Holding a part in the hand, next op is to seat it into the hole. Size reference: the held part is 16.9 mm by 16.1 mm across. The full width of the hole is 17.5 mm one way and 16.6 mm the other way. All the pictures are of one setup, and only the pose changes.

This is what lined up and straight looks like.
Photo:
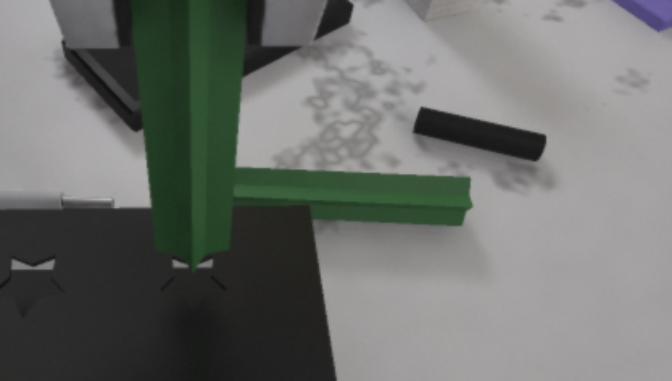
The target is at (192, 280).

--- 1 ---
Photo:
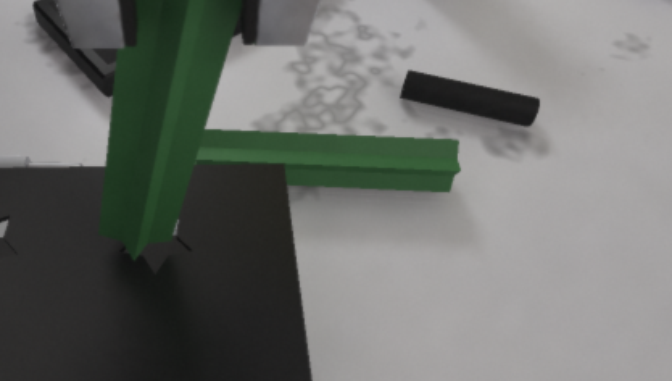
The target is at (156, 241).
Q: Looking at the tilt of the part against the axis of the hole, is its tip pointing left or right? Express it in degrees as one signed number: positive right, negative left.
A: -10

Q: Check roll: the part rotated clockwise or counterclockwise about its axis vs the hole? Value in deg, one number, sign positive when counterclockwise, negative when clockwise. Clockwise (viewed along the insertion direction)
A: 0

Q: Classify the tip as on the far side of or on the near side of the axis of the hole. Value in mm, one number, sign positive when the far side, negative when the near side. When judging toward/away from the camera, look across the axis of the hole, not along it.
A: +1.4
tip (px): (135, 228)
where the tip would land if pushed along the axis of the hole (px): (136, 238)
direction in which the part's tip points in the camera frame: [-0.18, 0.53, 0.83]

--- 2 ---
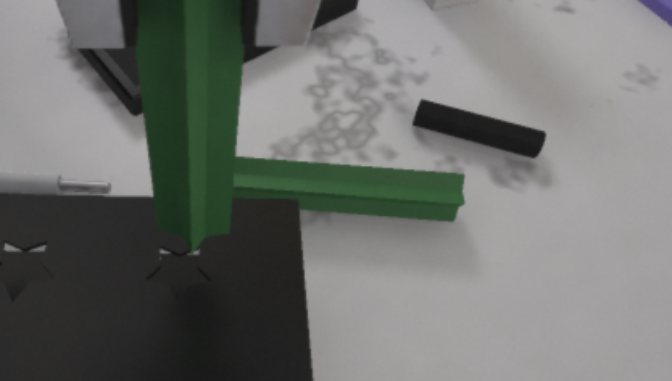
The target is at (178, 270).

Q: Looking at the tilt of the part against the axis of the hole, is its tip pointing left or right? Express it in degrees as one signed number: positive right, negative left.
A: 0

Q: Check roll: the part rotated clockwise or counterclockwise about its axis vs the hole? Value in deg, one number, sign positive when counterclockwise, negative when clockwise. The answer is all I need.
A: -2

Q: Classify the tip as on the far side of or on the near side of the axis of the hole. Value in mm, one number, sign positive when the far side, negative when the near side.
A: +2.0
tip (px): (194, 222)
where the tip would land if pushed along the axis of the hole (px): (194, 263)
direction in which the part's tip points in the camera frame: [0.01, 0.51, 0.86]

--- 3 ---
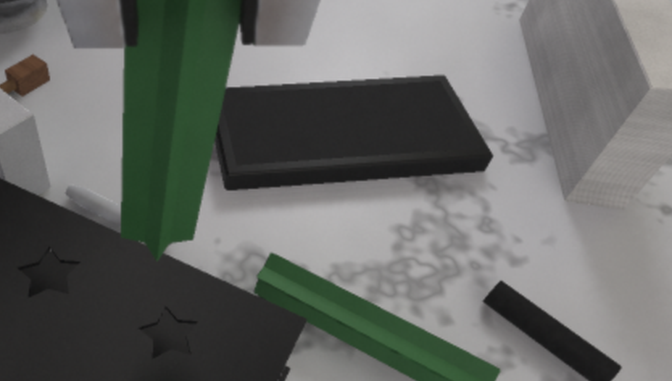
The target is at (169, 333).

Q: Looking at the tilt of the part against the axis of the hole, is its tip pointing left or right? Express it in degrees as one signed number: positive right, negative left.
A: -5

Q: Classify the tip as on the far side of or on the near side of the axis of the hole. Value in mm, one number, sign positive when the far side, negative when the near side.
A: +4.4
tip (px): (157, 229)
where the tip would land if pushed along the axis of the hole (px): (160, 320)
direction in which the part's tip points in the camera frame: [-0.11, 0.54, 0.84]

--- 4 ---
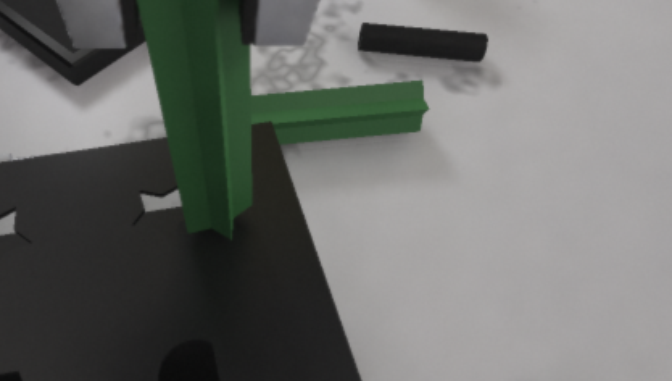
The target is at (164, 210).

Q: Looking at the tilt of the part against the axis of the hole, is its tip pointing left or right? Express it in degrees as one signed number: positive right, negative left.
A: +4

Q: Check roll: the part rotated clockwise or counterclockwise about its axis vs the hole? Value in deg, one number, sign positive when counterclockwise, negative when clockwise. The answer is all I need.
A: +14

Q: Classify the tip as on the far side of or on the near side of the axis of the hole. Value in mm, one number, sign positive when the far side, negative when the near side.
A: -2.5
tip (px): (215, 211)
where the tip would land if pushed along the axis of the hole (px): (215, 216)
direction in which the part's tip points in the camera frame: [0.09, 0.46, 0.88]

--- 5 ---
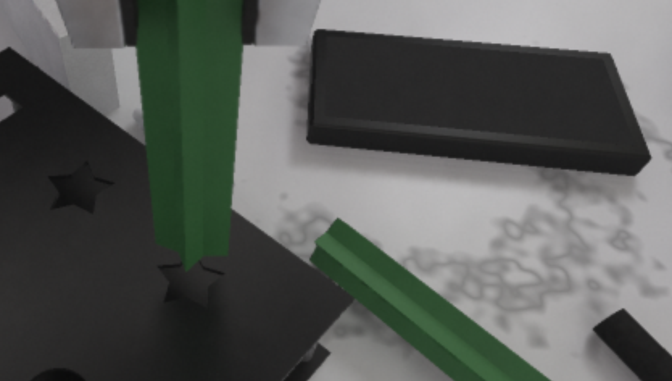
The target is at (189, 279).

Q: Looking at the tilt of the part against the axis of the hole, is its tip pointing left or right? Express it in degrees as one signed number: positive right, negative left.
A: 0

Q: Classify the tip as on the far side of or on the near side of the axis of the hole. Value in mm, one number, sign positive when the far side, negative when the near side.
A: +2.5
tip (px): (194, 241)
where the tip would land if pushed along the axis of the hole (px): (194, 270)
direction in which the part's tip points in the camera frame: [0.01, 0.58, 0.81]

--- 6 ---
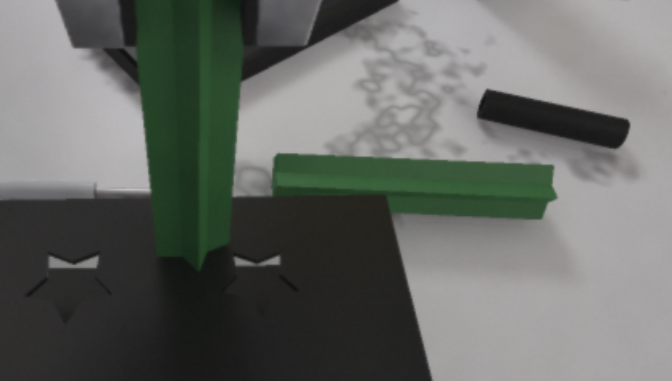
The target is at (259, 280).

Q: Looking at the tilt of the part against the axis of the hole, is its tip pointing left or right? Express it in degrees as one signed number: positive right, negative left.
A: 0

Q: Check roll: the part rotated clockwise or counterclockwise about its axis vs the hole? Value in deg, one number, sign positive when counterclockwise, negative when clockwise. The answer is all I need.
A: +12

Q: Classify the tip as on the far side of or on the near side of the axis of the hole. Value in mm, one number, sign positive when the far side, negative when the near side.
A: +9.1
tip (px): (190, 241)
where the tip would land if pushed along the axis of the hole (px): (190, 241)
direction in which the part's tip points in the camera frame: [0.01, 0.58, 0.81]

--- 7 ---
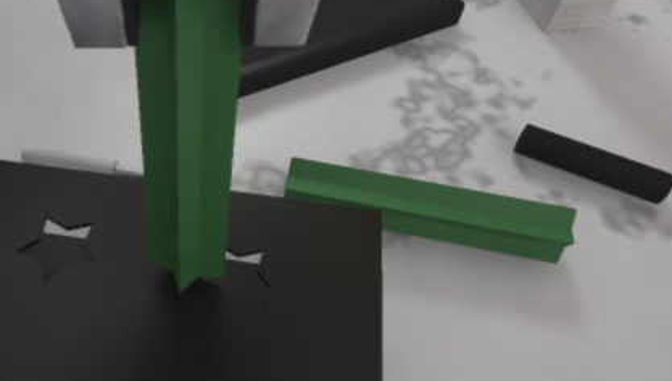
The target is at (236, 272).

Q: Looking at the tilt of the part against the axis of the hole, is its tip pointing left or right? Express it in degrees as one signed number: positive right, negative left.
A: -1

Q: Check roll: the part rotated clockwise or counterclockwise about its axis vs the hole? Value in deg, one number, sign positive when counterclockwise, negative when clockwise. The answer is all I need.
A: -3

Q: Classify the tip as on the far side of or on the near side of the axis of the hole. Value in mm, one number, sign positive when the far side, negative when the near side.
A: +0.6
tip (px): (189, 261)
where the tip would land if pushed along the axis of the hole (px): (189, 268)
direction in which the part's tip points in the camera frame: [-0.01, 0.66, 0.75]
